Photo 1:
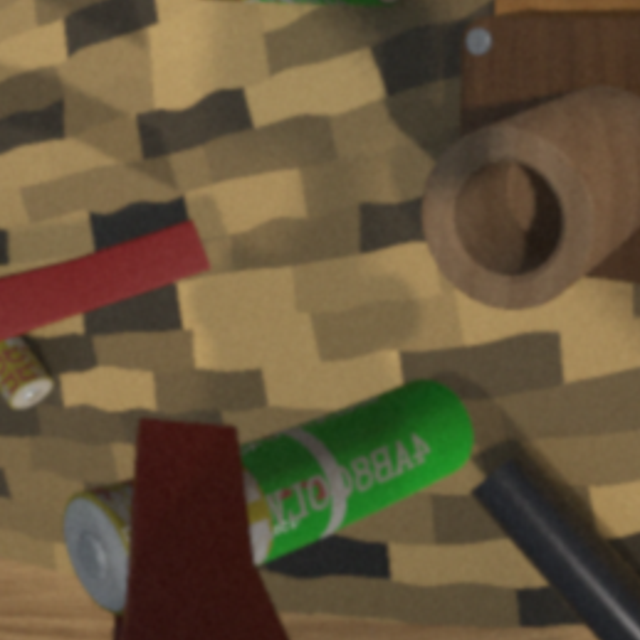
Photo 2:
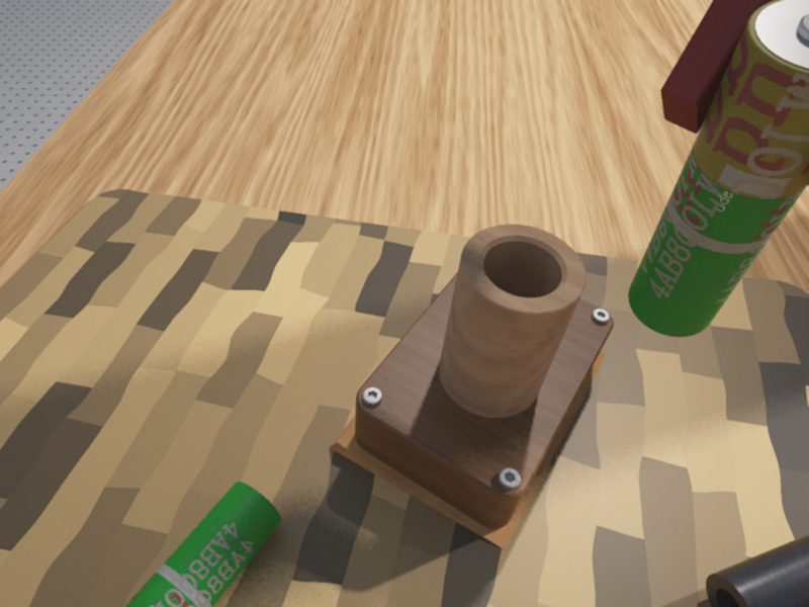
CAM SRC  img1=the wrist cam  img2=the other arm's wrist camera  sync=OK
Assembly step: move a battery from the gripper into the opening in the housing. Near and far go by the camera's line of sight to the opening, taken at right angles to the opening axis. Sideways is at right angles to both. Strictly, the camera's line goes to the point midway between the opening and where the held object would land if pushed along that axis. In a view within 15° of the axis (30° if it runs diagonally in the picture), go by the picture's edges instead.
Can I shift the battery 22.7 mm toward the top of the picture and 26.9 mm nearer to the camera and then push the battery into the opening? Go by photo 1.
No. Tilt the battery's rear end 9° toward the bottom of the picture and 7° nearer to the camera, pivoting on its tip. Then make that move, and push it straight in.

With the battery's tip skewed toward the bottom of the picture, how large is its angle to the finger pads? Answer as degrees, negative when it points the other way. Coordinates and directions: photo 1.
0
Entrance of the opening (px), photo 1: [503, 221]
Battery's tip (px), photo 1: [432, 426]
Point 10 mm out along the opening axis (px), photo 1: [477, 236]
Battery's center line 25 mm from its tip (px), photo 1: [324, 474]
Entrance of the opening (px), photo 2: [523, 265]
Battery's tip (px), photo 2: [670, 302]
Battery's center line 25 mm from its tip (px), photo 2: [711, 229]
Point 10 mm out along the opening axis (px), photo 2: [532, 236]
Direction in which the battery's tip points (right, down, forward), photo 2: [0.06, 0.55, 0.84]
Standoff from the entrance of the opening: 13.3 mm
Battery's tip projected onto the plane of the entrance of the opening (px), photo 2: [647, 338]
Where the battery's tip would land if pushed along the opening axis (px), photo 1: [469, 398]

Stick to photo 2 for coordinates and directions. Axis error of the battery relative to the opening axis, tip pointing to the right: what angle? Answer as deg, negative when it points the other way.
+3
